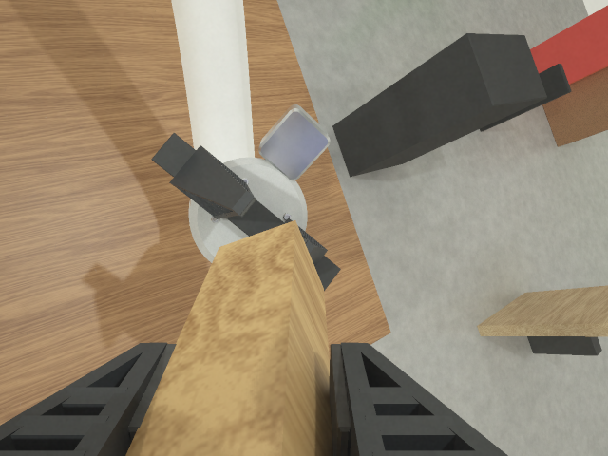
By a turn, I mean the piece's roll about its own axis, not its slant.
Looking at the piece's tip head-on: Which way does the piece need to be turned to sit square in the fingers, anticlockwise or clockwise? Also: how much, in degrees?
anticlockwise, 21 degrees
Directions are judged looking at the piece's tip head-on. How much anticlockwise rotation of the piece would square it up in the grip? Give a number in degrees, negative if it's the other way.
21
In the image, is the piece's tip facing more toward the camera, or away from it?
away
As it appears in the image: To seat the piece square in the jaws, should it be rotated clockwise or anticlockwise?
clockwise
